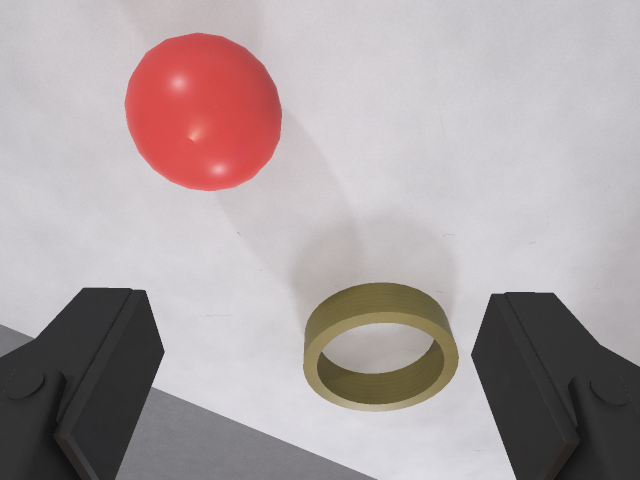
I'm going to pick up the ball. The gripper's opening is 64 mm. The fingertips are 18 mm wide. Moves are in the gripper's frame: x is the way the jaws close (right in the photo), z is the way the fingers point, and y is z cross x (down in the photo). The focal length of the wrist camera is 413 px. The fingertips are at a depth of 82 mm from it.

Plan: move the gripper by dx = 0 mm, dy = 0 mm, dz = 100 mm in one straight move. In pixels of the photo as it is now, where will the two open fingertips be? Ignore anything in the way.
(239, 135) and (400, 137)

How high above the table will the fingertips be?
25 mm

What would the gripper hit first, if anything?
The ball
